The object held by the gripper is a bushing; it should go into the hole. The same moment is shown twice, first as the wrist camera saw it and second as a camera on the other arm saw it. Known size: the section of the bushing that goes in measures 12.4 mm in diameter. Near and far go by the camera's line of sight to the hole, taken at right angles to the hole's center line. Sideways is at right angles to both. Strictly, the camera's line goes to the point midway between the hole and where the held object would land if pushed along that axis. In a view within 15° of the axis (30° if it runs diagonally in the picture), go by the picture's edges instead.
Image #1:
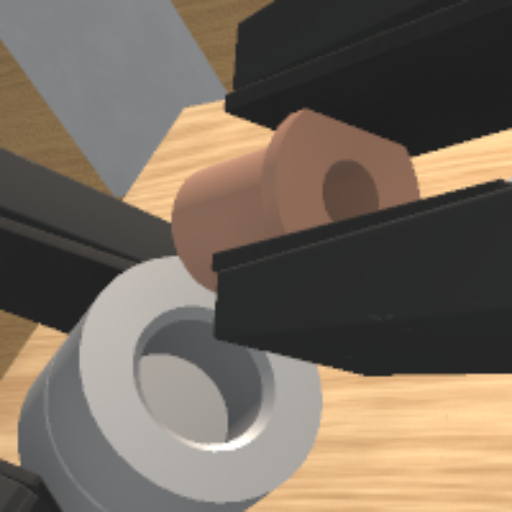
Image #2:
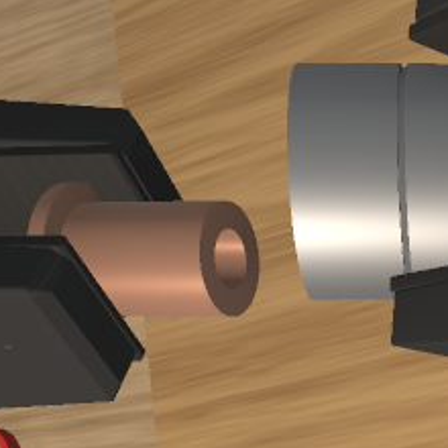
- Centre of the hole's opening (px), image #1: (205, 378)
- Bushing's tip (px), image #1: (225, 231)
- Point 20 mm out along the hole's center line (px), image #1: (287, 298)
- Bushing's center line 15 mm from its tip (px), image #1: (319, 205)
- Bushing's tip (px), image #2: (230, 259)
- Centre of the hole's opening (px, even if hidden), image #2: (306, 184)
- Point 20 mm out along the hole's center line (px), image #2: (130, 184)
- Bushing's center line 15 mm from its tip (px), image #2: (112, 259)
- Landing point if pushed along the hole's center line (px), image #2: (298, 259)
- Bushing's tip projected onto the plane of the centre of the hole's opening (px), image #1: (197, 263)

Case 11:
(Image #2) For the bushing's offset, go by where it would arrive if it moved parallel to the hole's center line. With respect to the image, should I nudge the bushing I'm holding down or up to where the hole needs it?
up

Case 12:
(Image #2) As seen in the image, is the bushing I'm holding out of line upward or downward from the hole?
downward

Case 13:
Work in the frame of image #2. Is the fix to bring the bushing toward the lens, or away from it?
Away from the lens, 9 mm.

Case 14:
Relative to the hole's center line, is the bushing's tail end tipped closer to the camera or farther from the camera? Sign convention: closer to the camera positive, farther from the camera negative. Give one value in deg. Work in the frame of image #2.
-19

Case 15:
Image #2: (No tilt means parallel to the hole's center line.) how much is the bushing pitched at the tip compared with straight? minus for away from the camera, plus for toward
+19°
